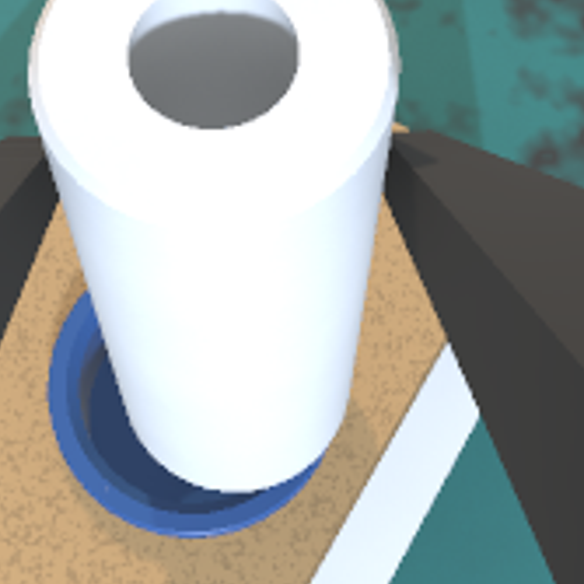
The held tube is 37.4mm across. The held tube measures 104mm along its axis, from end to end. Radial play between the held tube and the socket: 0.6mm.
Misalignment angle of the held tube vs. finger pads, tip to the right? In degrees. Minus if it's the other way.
+1

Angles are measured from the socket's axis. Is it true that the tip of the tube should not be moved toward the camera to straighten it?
Yes

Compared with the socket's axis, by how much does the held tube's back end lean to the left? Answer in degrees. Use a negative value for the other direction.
+1
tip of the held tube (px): (236, 372)
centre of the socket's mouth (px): (194, 378)
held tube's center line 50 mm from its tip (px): (227, 256)
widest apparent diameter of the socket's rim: 234 px
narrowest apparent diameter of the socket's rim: 230 px
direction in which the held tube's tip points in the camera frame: [0.03, 0.55, 0.83]
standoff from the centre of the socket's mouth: 4.6 mm
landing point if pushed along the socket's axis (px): (235, 380)
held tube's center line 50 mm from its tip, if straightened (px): (237, 265)
